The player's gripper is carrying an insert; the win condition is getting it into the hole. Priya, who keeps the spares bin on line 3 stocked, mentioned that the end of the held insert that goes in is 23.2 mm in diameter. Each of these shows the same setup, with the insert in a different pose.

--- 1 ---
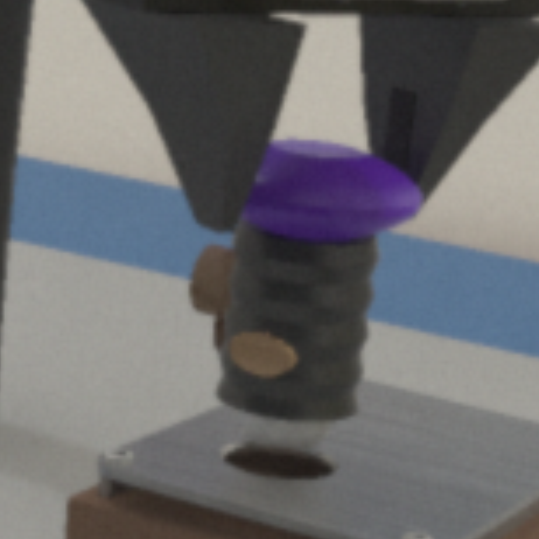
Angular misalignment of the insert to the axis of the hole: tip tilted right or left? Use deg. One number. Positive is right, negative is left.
0.0
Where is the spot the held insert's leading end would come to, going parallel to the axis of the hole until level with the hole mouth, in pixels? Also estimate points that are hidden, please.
(279, 459)
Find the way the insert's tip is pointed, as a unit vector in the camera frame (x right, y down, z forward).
[-0.10, 0.91, 0.40]
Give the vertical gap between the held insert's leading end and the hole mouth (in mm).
5.9 mm

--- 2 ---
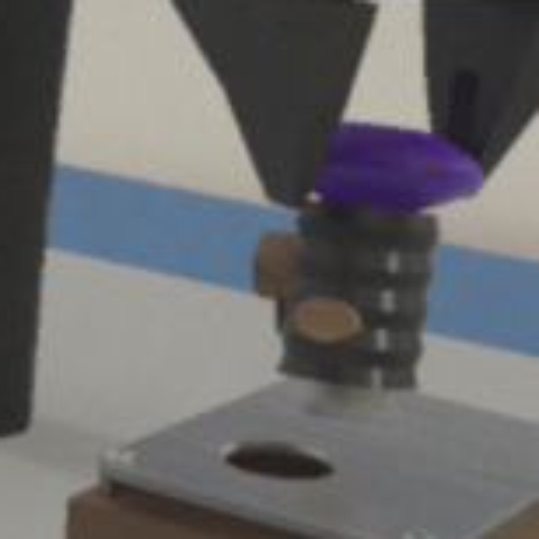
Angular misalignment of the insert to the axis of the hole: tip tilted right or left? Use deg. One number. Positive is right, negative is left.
-0.2
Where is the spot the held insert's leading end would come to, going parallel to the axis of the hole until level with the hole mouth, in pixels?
(335, 461)
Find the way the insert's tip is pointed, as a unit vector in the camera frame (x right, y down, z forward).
[-0.12, 0.97, 0.23]
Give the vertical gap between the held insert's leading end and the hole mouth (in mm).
10.9 mm

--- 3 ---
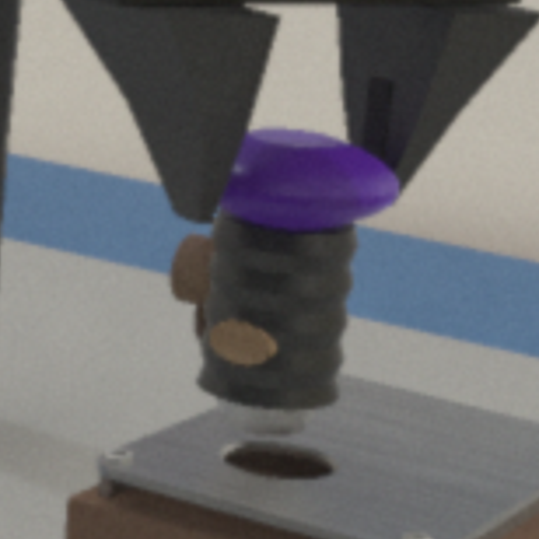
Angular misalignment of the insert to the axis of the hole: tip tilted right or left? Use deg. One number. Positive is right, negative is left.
0.5
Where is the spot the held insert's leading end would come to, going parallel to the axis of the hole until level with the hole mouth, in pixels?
(260, 452)
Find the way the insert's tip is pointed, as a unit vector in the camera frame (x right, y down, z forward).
[-0.09, 0.91, 0.41]
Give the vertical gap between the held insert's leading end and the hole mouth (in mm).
7.1 mm

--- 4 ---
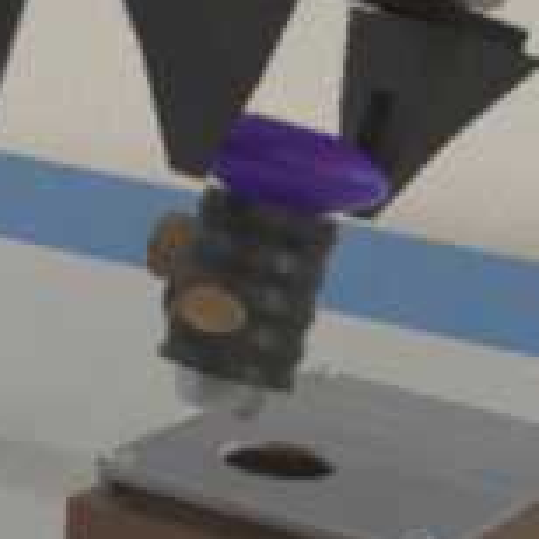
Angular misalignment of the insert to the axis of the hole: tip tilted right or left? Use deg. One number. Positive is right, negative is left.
-9.1
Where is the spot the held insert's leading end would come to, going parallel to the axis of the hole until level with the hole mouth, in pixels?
(211, 449)
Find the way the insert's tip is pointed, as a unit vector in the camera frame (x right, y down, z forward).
[-0.27, 0.93, 0.26]
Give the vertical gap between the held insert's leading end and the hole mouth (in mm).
10.3 mm

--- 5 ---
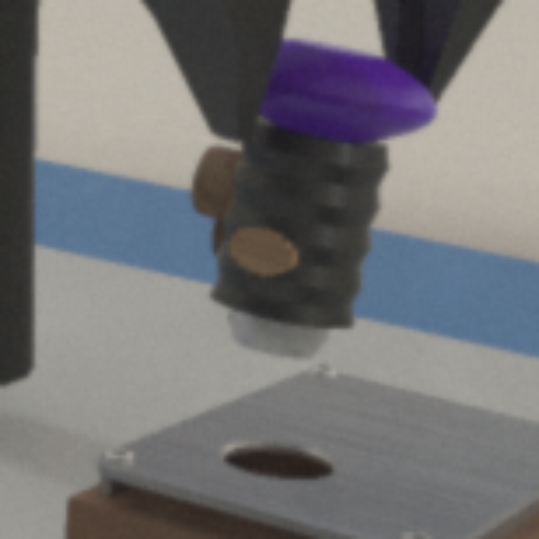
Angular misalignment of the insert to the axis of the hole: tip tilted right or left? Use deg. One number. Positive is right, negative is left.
-4.9
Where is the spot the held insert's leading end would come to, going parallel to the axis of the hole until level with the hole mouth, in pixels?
(259, 464)
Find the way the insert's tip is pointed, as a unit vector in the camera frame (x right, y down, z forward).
[-0.19, 0.92, 0.34]
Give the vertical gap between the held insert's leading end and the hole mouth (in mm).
27.9 mm
